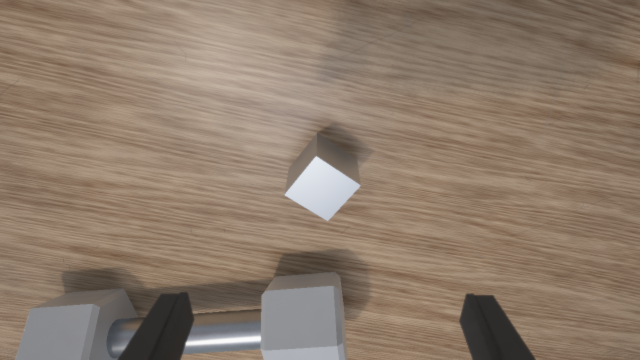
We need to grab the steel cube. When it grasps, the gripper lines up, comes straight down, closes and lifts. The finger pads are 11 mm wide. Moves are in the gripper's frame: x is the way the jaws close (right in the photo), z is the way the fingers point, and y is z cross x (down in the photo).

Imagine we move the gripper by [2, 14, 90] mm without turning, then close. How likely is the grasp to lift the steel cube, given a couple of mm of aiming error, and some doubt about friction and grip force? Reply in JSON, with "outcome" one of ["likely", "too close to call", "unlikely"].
{"outcome": "unlikely"}

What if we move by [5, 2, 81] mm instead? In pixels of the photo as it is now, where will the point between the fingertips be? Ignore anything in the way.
[337, 167]

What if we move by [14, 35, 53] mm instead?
[358, 265]
